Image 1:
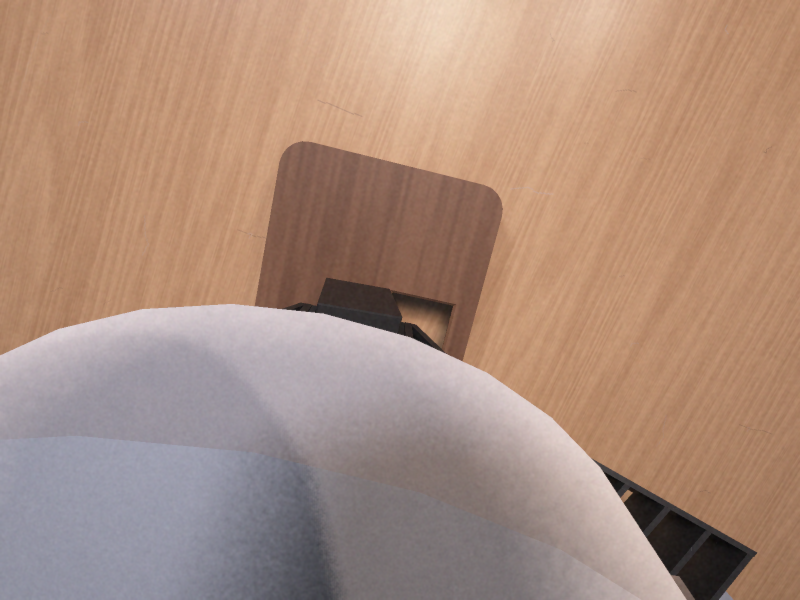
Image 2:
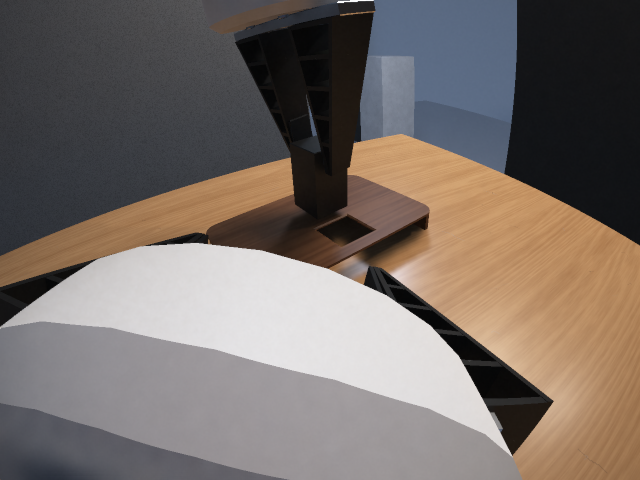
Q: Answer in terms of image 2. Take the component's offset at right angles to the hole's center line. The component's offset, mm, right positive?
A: -14 mm
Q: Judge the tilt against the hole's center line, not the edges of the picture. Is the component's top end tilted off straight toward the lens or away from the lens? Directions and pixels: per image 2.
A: Toward the lens, 3 degrees.
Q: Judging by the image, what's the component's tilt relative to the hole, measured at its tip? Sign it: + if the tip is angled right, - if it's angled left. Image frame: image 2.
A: -2°
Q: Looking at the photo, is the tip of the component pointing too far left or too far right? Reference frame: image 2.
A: It's pointing too far left.
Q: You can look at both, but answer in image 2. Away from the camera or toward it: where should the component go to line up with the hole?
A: Toward it
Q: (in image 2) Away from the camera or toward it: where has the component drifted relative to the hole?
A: Away from it
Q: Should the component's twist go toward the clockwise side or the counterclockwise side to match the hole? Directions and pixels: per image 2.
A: clockwise
